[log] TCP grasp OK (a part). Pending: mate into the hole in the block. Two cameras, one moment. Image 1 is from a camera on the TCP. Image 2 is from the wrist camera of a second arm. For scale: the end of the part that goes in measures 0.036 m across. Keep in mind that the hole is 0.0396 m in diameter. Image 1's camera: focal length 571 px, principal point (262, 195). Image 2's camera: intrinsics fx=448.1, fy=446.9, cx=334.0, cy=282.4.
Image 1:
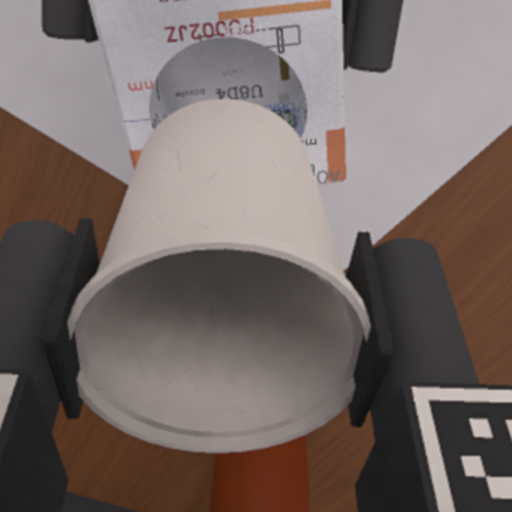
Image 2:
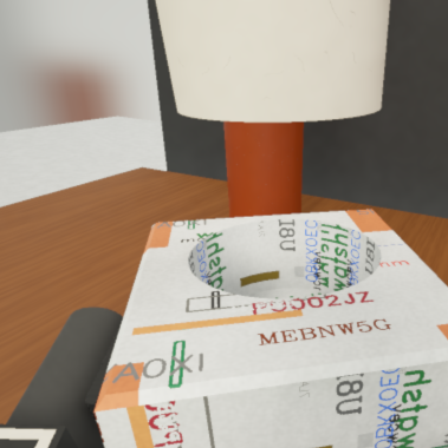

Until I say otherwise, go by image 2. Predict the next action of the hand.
It's lined up and straight, so slide it straight in.
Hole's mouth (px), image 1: (228, 114)
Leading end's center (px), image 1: (225, 177)
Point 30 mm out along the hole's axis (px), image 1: (224, 178)
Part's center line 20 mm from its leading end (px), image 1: (223, 236)
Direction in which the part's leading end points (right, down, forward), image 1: [-0.04, -0.56, 0.83]
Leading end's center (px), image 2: (281, 106)
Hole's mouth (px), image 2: (286, 251)
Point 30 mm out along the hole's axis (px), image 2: (281, 97)
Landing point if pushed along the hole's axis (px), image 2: (286, 249)
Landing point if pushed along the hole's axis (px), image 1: (228, 118)
